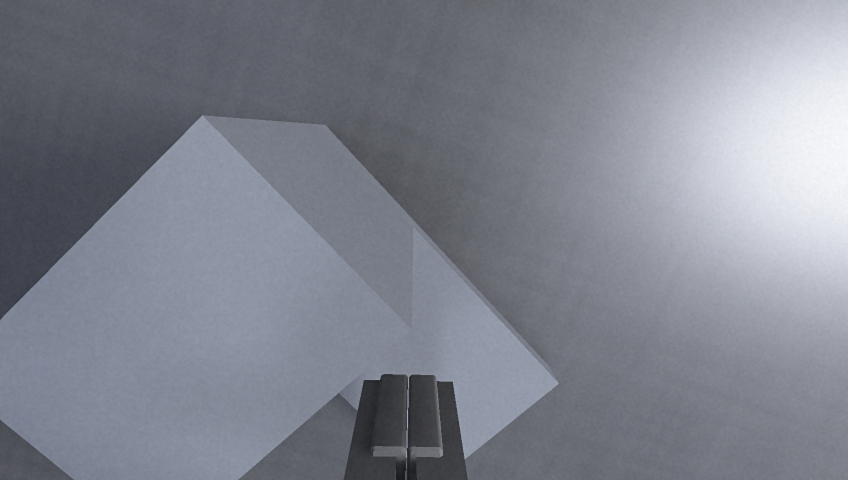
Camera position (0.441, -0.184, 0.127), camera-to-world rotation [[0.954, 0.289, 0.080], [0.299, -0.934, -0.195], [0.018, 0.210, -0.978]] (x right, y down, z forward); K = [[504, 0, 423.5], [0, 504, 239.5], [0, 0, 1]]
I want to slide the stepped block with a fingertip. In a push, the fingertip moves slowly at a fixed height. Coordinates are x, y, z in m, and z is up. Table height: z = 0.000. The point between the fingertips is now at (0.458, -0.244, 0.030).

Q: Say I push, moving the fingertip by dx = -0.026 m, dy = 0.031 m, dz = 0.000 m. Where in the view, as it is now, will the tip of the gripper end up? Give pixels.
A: (328, 256)

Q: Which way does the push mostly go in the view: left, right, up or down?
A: up

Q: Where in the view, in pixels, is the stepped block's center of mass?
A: (307, 289)

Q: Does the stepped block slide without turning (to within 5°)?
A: No.
